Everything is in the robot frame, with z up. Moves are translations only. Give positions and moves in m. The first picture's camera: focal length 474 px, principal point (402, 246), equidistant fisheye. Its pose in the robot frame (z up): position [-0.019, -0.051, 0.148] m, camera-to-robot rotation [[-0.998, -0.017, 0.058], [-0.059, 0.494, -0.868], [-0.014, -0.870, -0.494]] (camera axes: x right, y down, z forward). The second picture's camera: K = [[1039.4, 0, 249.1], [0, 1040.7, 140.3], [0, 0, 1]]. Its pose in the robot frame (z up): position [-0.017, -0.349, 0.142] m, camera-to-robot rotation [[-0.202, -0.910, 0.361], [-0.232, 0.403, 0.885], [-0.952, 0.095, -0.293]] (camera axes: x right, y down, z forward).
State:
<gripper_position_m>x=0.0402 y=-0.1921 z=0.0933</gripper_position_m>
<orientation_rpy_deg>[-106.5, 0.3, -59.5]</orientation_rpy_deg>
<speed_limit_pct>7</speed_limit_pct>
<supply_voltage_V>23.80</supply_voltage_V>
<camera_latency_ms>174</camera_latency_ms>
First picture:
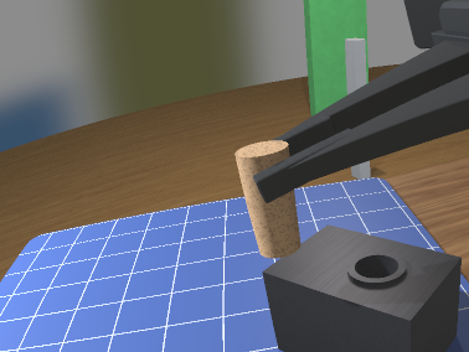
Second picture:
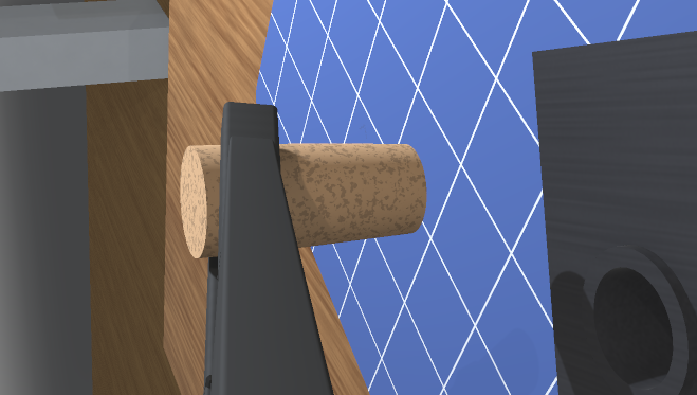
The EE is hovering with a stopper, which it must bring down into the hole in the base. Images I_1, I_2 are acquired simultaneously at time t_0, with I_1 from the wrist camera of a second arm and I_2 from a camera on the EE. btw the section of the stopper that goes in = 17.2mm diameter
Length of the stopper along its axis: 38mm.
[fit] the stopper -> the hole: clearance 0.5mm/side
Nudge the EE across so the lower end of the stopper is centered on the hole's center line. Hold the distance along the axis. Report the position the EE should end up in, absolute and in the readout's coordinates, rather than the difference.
x=0.0077 y=-0.2122 z=0.0933
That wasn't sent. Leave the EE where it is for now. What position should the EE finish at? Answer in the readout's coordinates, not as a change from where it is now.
x=0.0402 y=-0.1921 z=0.0933
